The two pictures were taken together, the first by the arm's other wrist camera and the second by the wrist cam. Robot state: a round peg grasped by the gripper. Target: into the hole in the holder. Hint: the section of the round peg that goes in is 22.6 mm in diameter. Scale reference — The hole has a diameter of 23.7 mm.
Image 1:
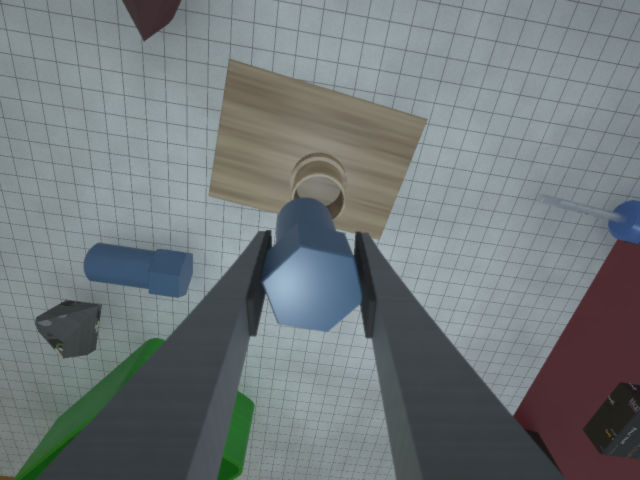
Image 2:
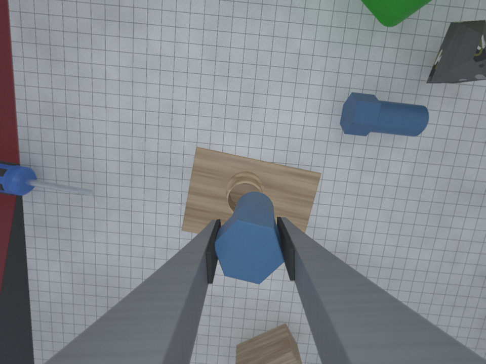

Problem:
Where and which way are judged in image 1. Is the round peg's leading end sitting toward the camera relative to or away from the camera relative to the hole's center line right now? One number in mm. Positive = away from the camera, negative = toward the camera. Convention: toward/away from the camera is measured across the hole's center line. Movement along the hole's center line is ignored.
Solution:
+0.7
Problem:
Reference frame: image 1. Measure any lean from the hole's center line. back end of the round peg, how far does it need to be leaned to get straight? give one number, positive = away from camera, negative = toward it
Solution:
+3°
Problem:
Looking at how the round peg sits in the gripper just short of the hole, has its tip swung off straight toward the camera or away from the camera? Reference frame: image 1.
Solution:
Its tip has swung 3° away from the camera.
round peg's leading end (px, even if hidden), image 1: x=304, y=222
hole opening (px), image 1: x=318, y=200
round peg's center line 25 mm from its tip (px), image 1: x=308, y=248
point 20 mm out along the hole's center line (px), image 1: x=318, y=217
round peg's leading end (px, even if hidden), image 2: x=254, y=208
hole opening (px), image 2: x=245, y=199
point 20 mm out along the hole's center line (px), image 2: x=245, y=208
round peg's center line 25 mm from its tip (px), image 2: x=252, y=225
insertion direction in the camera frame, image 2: [0.01, -0.19, 0.98]
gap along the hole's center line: 24.1 mm
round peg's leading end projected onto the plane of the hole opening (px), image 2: x=253, y=198
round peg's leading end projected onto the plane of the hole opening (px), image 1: x=306, y=201
